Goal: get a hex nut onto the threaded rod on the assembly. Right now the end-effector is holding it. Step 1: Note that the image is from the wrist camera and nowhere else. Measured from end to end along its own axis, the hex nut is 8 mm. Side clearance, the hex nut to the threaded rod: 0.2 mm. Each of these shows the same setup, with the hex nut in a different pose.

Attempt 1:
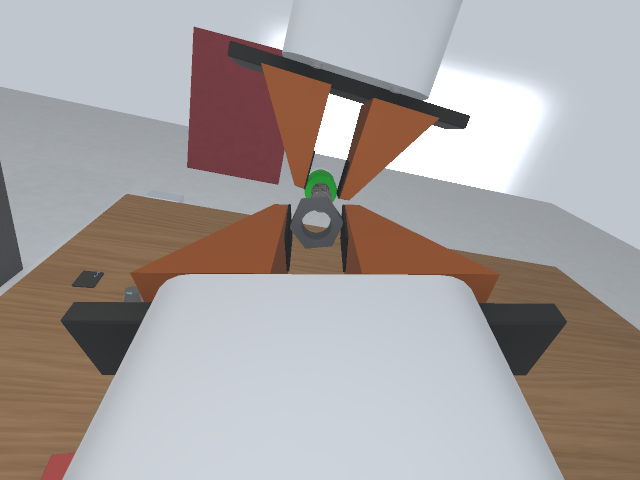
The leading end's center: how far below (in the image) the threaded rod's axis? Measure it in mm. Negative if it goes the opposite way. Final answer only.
0.1

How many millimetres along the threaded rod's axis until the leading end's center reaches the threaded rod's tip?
Unclear when looking along the axis: probably 20 to 35 mm. A side view would settle it.

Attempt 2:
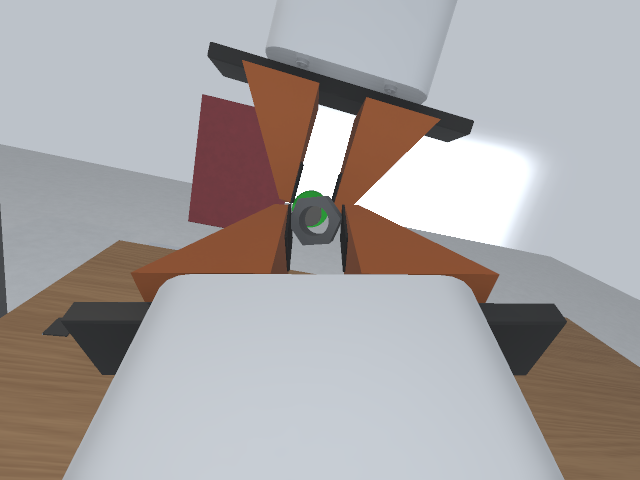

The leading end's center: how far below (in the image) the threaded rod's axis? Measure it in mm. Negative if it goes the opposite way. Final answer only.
1.6

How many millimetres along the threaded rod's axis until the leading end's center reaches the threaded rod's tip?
Unclear when looking along the axis: probably 0 to 13 mm. A side view would settle it.

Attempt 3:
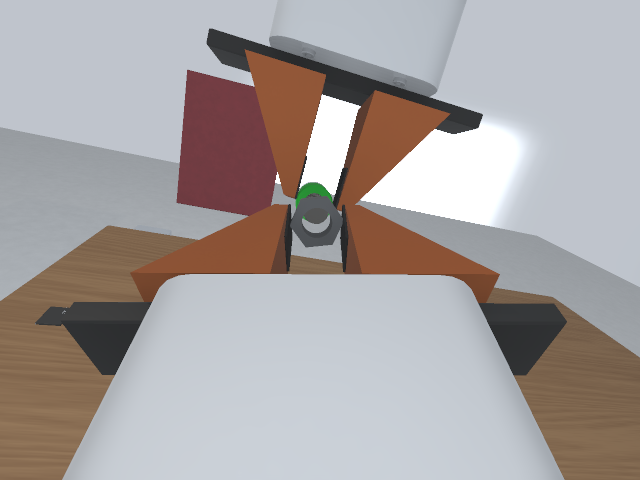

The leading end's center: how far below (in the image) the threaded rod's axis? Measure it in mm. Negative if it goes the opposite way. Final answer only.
2.2

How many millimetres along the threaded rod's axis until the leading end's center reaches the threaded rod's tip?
Unclear when looking along the axis: probably 0 to 10 mm. A side view would settle it.

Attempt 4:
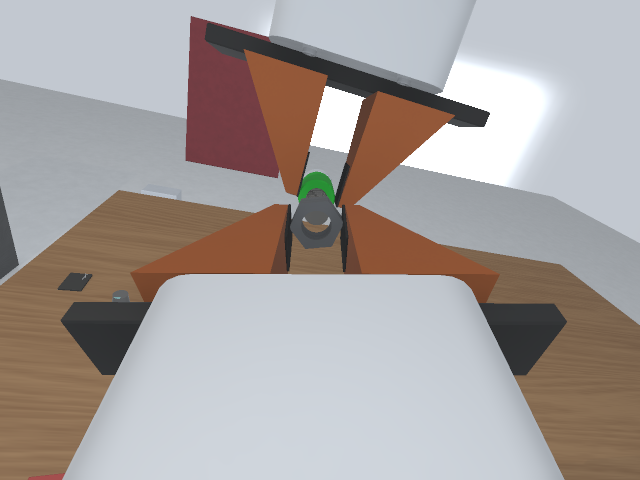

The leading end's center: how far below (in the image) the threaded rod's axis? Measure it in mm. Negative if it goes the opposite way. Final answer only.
0.0

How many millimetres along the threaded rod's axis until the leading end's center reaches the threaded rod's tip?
Unclear when looking along the axis: probably 0 to 13 mm. A side view would settle it.

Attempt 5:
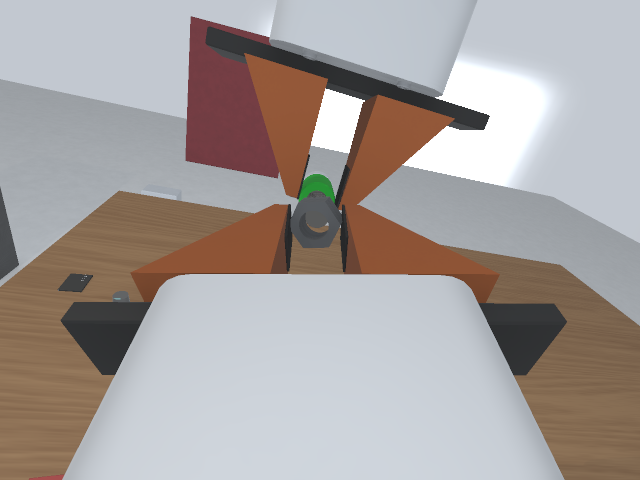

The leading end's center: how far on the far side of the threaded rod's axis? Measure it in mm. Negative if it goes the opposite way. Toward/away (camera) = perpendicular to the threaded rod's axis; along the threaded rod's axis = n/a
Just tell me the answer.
-1.1

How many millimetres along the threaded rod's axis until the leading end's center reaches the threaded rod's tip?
7.5 mm

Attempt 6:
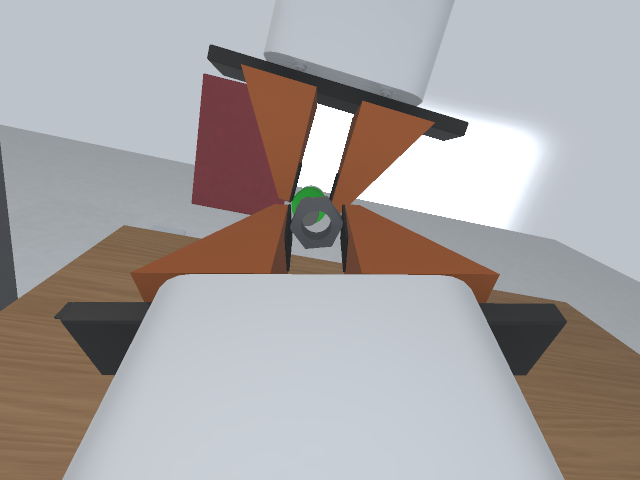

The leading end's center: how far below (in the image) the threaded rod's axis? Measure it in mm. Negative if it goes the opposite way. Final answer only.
0.0

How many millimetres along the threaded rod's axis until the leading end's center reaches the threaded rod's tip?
Unclear when looking along the axis: probably 4 to 18 mm. A side view would settle it.

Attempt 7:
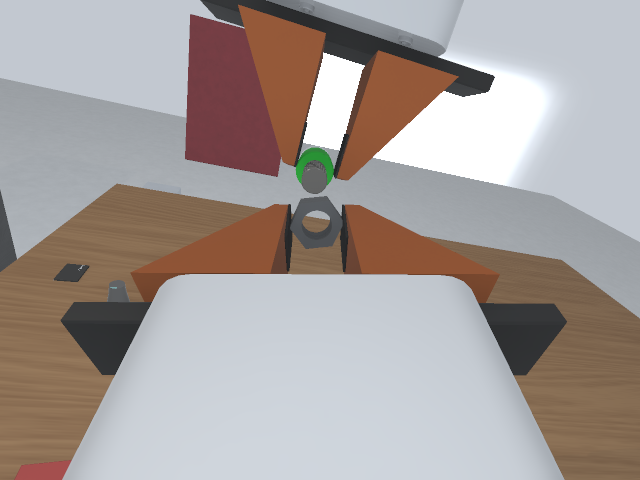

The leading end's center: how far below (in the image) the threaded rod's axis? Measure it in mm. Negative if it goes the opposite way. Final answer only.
12.5

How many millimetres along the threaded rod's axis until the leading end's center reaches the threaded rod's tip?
Unclear when looking along the axis: probably 0 to 12 mm. A side view would settle it.

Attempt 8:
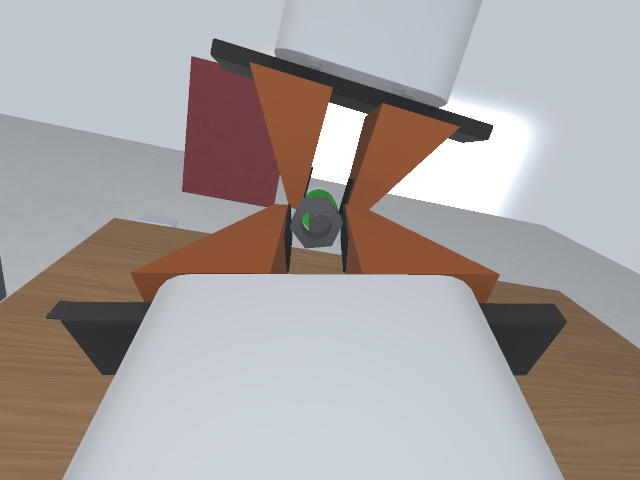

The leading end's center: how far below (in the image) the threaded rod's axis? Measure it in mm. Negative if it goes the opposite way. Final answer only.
-3.1

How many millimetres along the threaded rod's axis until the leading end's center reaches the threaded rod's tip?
Unclear when looking along the axis: probably 0 to 8 mm. A side view would settle it.
